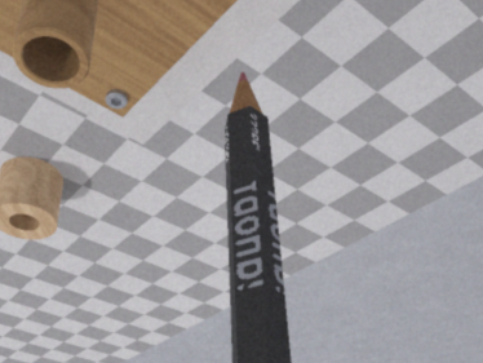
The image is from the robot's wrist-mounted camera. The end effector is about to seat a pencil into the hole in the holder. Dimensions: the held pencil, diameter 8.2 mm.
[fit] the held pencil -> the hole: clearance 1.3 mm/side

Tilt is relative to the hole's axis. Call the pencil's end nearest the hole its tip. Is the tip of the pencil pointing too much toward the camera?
No
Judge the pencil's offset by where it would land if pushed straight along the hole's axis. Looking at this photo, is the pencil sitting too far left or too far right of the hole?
It's sitting too far right.
